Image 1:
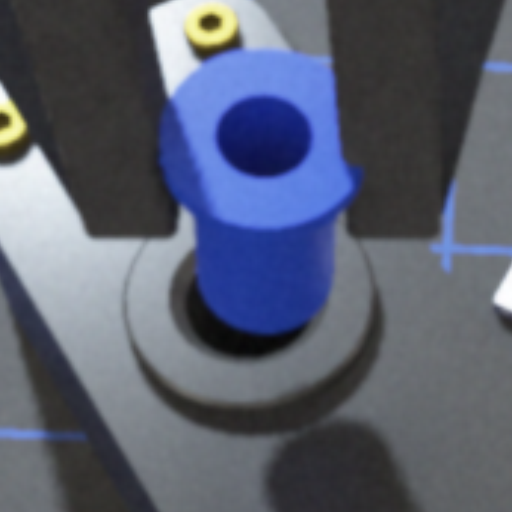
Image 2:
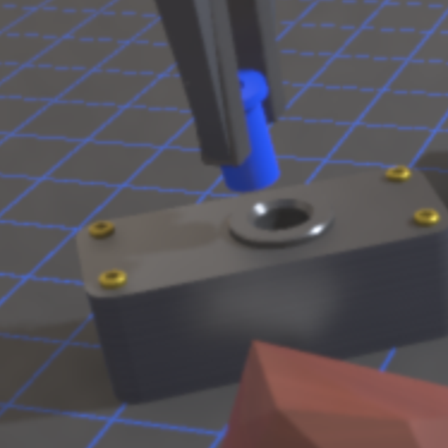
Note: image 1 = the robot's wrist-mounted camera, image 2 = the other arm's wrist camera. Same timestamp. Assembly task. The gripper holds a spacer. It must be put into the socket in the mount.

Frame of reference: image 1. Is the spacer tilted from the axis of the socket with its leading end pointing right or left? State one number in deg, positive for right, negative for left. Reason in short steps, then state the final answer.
Leading end at (265, 272)
10 mm back along its center line: (265, 208)
If it were straight, that would be at (254, 201)
The difference has a component of 9.6 px right
At about 12.99 px/mm, that's 9.6 / 12.99 = 0.7 mm
Its back end leans asin(0.7 / 10) = 4° that way, so its leading end points left
Final answer: -4

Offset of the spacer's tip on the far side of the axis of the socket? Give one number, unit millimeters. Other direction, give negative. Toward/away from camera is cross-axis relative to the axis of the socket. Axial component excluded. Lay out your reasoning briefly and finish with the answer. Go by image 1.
Image 1: leading end at (265, 272), socket at (249, 294)
Image 2: leading end at (252, 177), socket at (280, 214)
Let g be the gap along the axis, d the offset away from image 1's camera, and s the offset to the right in image 1
s ≈ 1.7 mm
In image 1 it looks 1.5 mm out along the axis: 0.54 g + 0.84 d - 0.01 s = 1.5
In image 2 it looks 8.0 mm out along the axis: 0.89 g - 0.1 d - 0.44 s = 8.0
Solving: g = 9.4 mm, d = -4.2 mm
Final answer: -4.2

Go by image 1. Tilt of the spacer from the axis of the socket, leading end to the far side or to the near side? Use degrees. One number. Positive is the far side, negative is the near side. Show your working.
If it were straight, the spacer would be seen about 33° from end-on
It's seen about 29° from end-on
Its back end leans 33 - 29 = 4° to the near side, so its leading end points to the far side
Final answer: 4

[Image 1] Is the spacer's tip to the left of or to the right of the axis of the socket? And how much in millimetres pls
Right, 1.7 mm
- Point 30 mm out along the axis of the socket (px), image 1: (208, 72)
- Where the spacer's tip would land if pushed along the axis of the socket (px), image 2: (259, 218)
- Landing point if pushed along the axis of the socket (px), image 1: (275, 331)
